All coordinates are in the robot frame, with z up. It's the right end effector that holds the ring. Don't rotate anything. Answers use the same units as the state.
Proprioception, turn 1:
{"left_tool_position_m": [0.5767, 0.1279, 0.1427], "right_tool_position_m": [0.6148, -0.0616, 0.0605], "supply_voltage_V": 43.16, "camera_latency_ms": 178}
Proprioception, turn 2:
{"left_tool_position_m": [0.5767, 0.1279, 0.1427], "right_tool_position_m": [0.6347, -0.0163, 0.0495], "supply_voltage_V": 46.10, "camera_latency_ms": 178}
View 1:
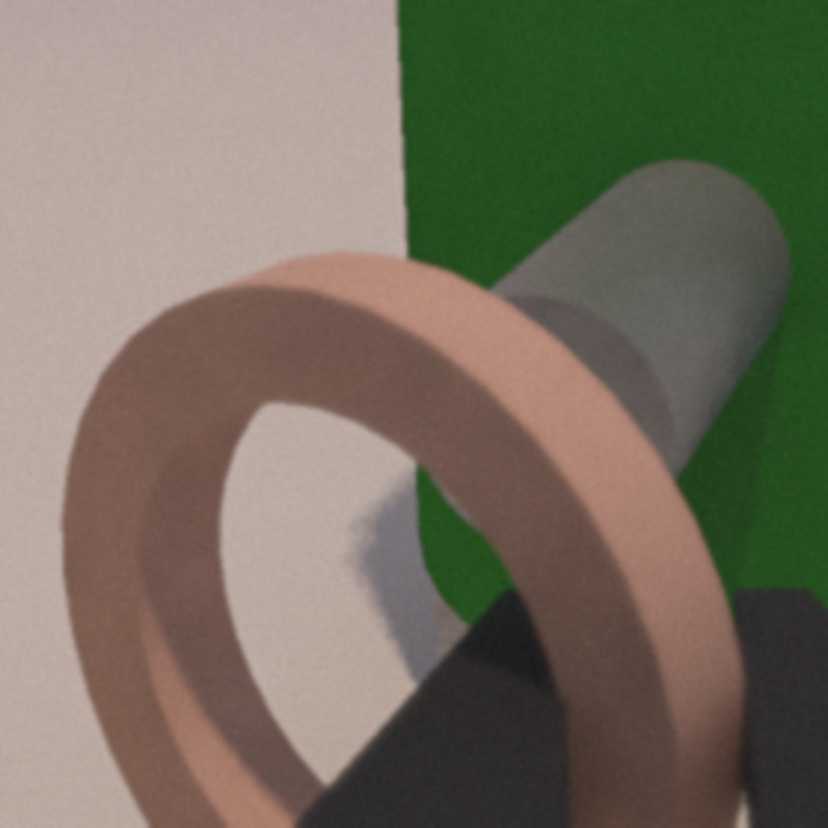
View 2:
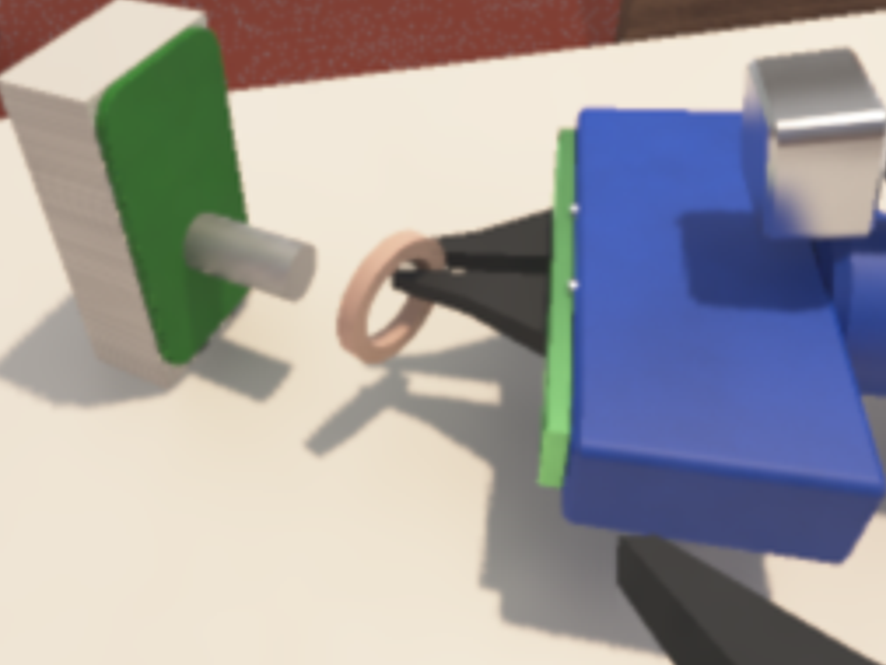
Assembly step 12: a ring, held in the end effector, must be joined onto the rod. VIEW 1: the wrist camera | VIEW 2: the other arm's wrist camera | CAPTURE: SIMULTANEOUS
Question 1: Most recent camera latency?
178 ms

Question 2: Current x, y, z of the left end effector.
[0.5767, 0.1279, 0.1427]

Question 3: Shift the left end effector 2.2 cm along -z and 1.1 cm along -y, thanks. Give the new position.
[0.5767, 0.1169, 0.1207]
